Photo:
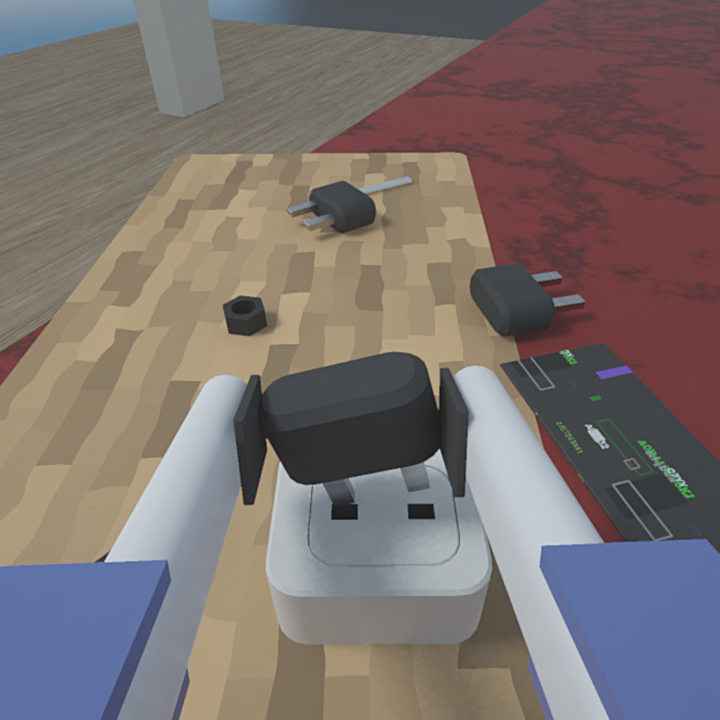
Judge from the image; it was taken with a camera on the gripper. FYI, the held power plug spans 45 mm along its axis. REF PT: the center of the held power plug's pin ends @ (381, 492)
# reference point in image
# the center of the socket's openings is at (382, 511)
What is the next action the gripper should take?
Tilt the held power plug's tail end 14° right, pivoting on its tip. Twist it 2° clockwise, as seen from its tail end. Move the held power plug 4.0 mm closer to the camera. Then guide it straight in.
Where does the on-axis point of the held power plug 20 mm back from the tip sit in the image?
(363, 449)
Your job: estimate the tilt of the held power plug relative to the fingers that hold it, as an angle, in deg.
71
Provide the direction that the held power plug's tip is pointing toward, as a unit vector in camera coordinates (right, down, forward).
[0.27, 0.73, 0.63]
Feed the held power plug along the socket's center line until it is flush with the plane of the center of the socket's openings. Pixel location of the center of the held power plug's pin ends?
(381, 500)
